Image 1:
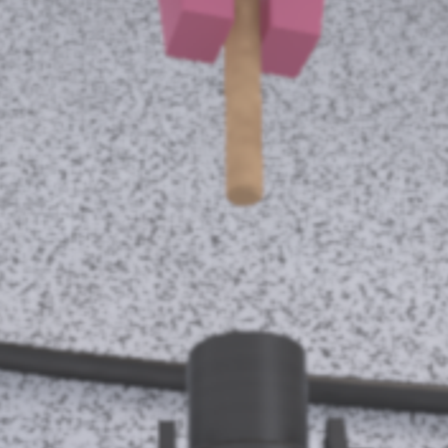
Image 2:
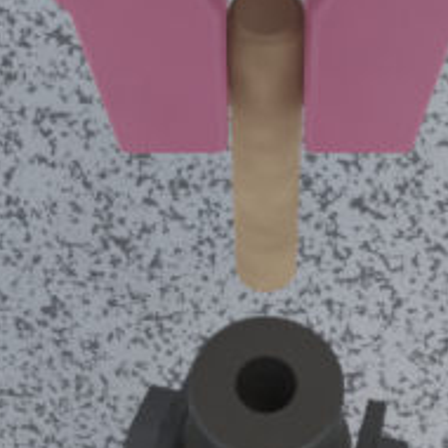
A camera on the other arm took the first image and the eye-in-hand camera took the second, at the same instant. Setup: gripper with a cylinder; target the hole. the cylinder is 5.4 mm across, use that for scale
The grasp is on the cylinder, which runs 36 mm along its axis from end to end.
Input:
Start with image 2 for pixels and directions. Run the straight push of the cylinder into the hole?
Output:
Yes. It's lined up and straight, so push it straight in.
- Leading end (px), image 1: (244, 199)
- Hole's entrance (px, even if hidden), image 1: (246, 353)
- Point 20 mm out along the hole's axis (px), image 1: (244, 223)
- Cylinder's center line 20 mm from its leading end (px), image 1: (242, 80)
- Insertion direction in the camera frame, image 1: [0.00, 0.95, -0.32]
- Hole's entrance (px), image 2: (266, 384)
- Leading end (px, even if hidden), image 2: (266, 268)
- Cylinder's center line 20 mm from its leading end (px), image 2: (266, 140)
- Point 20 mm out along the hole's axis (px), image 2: (266, 289)
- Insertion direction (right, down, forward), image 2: [0.00, 0.58, 0.81]
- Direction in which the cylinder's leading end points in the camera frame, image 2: [0.00, 0.58, 0.81]
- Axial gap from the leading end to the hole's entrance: 24.0 mm
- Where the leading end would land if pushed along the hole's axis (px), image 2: (266, 384)
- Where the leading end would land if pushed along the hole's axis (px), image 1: (246, 353)
